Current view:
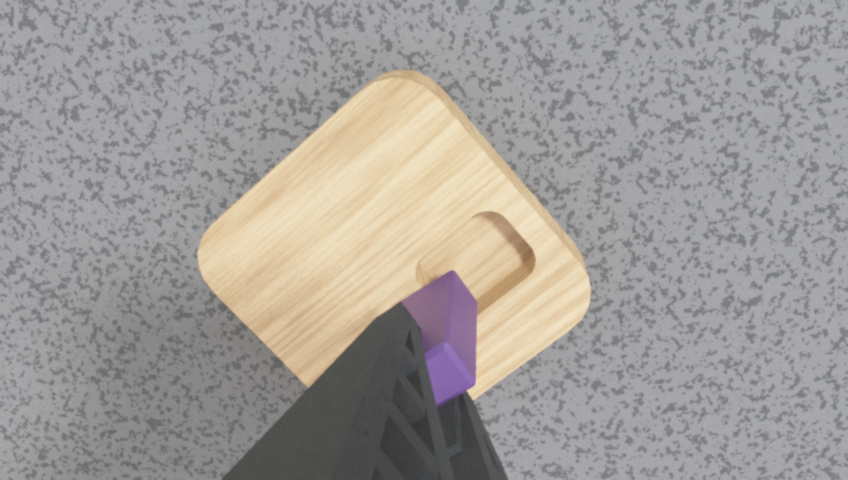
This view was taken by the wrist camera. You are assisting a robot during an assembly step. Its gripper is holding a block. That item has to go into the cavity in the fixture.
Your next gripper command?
Twist the block 7° counterclockwise, as seen from its back end. Shift the block 6.9 mm right and 7.7 mm closer to the camera. Then slide it straight in.
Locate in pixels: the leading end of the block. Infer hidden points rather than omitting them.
(436, 303)
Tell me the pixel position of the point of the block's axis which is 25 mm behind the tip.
(427, 362)
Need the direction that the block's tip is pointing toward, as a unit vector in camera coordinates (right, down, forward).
[0.07, -0.32, 0.94]
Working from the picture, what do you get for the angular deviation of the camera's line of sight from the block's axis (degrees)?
23°
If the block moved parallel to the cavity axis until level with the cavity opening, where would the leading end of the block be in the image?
(436, 298)
